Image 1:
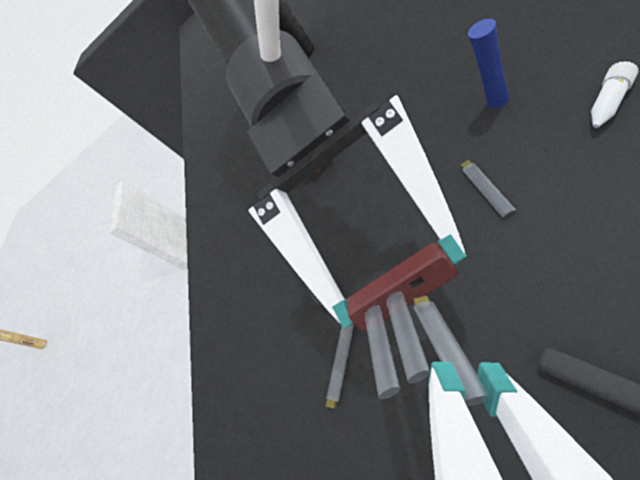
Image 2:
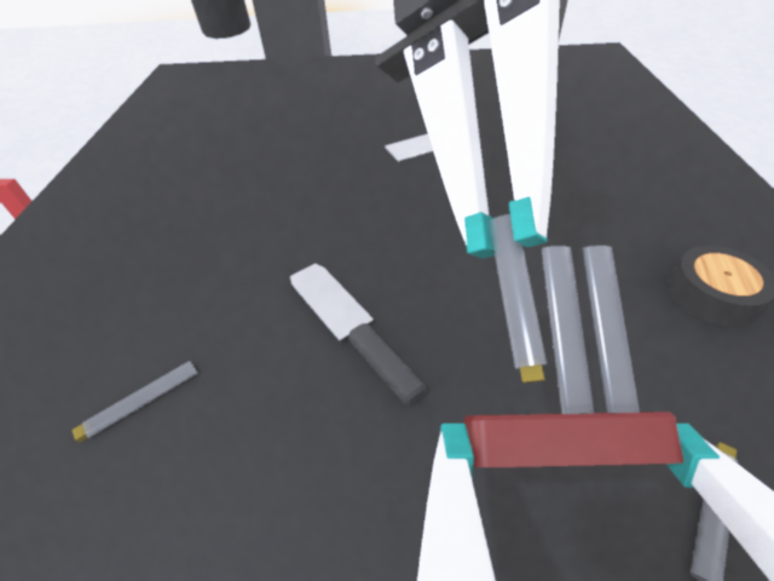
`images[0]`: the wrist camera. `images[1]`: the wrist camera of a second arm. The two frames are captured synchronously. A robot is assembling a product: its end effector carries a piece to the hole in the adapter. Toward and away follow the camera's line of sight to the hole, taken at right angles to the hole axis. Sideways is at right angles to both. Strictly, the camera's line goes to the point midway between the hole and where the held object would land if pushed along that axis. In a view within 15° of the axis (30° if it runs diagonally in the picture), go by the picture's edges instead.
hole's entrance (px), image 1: (416, 282)
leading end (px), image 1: (420, 299)
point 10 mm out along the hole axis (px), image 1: (421, 292)
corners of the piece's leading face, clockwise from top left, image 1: (413, 298), (426, 295), (427, 301), (414, 304)
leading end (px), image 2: (533, 381)
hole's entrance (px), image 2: (532, 414)
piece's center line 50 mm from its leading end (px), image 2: (509, 256)
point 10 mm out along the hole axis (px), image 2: (529, 385)
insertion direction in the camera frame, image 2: [0.02, 0.96, -0.27]
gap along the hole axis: 12 mm
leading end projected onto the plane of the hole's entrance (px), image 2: (537, 414)
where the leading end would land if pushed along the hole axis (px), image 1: (415, 288)
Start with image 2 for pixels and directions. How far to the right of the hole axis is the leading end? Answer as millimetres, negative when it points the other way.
2
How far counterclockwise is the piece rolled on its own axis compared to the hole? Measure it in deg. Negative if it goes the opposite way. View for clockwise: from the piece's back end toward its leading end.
-26
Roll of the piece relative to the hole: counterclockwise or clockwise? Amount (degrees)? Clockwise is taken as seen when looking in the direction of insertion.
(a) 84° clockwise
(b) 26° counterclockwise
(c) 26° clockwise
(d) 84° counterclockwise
c
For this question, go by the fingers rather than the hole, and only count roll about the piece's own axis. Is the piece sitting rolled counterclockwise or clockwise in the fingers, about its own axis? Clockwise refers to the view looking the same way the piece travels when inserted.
counterclockwise
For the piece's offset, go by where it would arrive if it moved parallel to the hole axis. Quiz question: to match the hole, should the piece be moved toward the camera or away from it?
Toward it
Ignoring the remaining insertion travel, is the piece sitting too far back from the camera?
Yes.
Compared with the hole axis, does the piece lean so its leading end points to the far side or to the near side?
near side
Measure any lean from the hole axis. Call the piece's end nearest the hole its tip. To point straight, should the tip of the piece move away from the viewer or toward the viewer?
away
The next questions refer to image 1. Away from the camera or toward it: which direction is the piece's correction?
Toward the camera.
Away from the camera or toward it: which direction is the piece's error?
Away from the camera.
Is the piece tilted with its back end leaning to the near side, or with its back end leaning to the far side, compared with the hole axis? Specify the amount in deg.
far side, 3°
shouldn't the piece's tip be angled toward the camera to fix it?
no
